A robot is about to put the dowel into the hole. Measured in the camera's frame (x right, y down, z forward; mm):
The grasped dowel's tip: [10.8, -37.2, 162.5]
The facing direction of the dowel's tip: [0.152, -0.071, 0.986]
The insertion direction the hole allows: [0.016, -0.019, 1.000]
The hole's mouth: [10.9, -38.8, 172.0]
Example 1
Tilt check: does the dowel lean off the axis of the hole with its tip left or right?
Right
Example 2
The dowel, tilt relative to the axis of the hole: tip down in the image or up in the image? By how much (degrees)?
Up, 3°
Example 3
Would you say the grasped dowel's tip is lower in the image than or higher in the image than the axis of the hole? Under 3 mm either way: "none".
none
